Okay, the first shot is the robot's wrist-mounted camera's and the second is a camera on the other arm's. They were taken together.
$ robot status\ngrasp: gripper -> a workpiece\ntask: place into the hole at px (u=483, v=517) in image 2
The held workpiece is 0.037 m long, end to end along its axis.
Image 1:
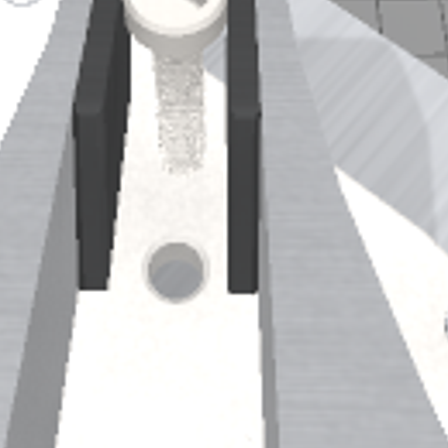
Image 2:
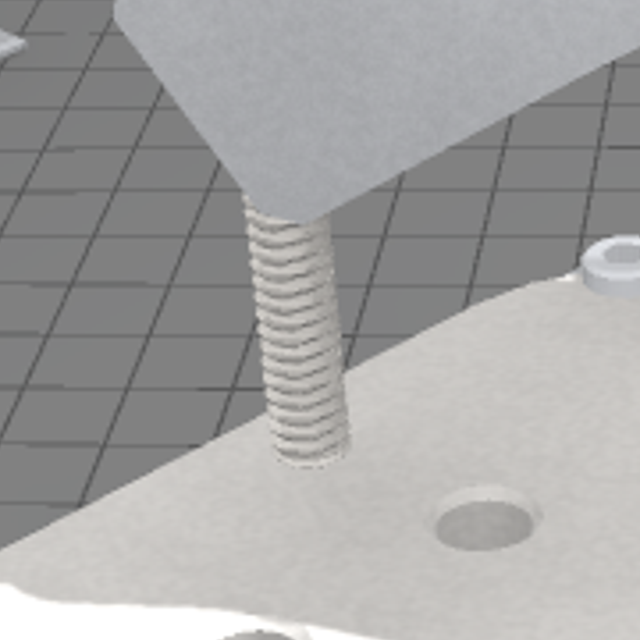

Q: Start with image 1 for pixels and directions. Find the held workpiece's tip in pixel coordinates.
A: (182,157)
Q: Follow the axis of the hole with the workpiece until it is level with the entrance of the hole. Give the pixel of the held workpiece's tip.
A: (183,172)
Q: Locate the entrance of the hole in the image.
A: (175,268)
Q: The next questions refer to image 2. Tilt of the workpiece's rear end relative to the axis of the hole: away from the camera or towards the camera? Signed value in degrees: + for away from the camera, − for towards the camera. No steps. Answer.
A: 0
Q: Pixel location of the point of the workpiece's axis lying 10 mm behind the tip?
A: (296,305)
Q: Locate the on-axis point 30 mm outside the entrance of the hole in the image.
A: (452,63)
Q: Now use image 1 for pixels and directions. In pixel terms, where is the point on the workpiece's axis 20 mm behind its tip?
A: (179,72)
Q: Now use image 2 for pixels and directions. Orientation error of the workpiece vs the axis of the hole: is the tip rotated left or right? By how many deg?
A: 0 degrees
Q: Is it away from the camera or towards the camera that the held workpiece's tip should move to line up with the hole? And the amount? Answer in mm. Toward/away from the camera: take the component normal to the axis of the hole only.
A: 2.8 mm towards
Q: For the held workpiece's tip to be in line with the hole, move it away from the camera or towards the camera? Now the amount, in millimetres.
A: 2.8 mm towards
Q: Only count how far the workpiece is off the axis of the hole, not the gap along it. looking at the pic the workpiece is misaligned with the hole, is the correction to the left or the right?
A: to the right
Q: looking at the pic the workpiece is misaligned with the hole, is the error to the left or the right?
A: to the left
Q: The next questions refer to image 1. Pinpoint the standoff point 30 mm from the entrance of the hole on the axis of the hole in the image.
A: (168,150)
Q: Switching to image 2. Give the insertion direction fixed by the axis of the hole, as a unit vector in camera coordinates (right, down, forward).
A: [0.07, 0.82, 0.57]
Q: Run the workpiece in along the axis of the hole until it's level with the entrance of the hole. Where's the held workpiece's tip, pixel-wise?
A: (317,507)
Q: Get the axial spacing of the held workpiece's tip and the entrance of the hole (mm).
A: 4.2
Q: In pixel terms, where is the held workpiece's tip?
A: (311,449)
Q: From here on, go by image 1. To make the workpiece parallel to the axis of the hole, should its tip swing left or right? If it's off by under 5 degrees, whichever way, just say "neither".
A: neither
